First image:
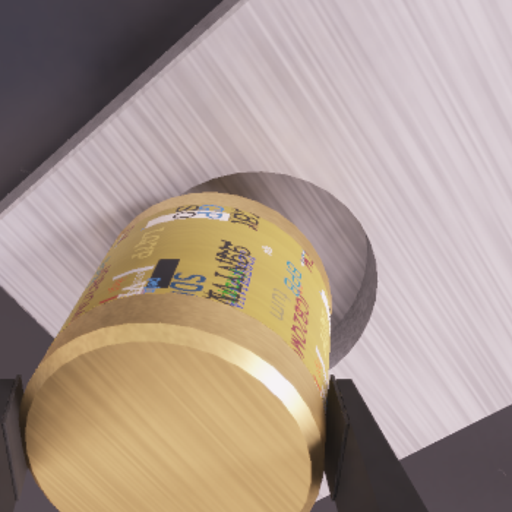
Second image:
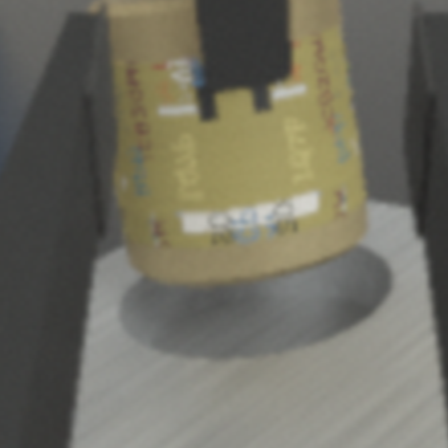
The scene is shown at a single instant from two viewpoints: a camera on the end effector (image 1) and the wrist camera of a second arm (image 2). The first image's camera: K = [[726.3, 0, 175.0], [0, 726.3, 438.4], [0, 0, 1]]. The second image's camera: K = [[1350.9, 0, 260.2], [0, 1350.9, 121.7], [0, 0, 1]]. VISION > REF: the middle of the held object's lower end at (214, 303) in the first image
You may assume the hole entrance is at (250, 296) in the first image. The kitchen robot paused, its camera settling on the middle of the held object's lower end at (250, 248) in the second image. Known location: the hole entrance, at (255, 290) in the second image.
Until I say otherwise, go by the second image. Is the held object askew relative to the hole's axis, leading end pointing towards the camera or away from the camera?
towards
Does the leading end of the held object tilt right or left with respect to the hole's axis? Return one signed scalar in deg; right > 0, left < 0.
0.4
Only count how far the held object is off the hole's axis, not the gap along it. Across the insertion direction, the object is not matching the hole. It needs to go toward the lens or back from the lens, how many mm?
Toward the lens, 8.6 mm.
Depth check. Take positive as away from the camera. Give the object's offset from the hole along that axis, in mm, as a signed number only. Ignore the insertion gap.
+8.6
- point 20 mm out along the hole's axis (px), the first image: (253, 341)
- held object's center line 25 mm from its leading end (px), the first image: (196, 361)
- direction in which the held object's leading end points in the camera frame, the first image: [0.19, -0.62, 0.76]
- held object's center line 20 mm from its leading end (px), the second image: (236, 159)
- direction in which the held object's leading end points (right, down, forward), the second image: [0.15, 0.97, 0.18]
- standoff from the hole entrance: 5.9 mm
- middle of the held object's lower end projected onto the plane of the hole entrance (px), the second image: (254, 273)
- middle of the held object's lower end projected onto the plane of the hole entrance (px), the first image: (214, 290)
